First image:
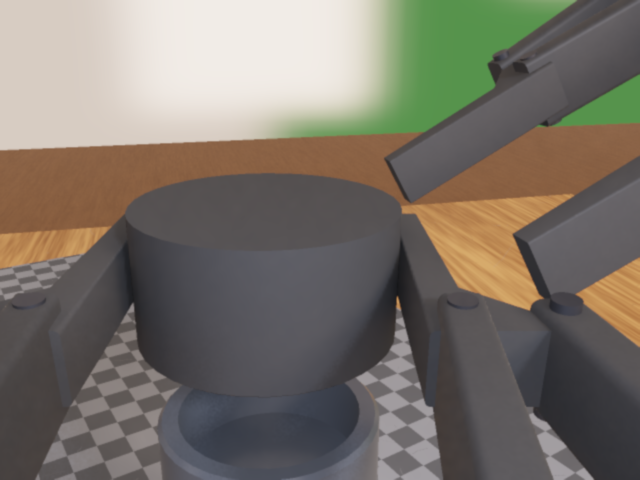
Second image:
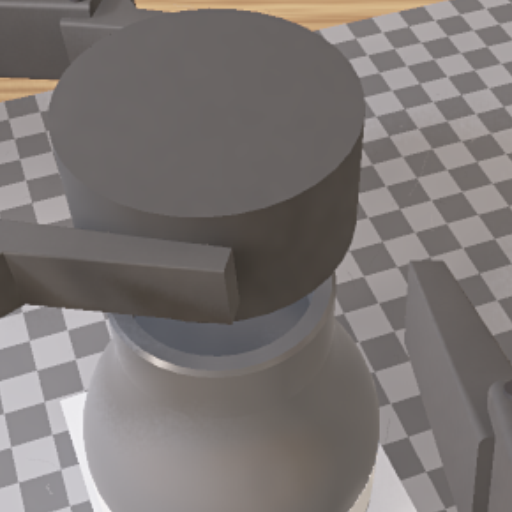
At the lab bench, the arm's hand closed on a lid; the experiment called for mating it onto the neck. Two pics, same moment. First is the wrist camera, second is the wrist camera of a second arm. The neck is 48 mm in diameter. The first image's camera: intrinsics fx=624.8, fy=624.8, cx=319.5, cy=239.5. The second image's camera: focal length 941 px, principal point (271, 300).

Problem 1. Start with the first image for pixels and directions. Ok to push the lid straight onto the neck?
Yes. It's lined up and straight, so push it straight on.

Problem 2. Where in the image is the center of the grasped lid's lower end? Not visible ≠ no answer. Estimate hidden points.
(268, 326)

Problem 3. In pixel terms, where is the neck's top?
(269, 408)

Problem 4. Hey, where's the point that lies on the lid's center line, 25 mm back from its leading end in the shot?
(266, 212)

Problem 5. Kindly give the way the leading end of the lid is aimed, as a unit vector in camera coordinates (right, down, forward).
[-0.01, 0.94, 0.33]

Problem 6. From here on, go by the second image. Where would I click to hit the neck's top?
(219, 278)

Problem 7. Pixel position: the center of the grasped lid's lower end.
(216, 212)

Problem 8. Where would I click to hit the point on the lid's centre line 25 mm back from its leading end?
(207, 109)

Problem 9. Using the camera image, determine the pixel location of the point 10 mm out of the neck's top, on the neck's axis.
(217, 245)

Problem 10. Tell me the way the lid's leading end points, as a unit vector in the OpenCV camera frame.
[0.02, 0.62, 0.78]

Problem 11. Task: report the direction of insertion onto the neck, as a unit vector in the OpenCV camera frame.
[0.01, 0.63, 0.78]

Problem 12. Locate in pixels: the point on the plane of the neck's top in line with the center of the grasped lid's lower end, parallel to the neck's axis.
(222, 279)

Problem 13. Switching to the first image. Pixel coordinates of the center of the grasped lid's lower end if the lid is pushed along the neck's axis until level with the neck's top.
(270, 406)

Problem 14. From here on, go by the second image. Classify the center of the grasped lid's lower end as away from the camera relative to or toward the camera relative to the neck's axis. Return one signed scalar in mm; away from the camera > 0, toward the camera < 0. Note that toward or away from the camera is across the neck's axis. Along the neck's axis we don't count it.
-0.3
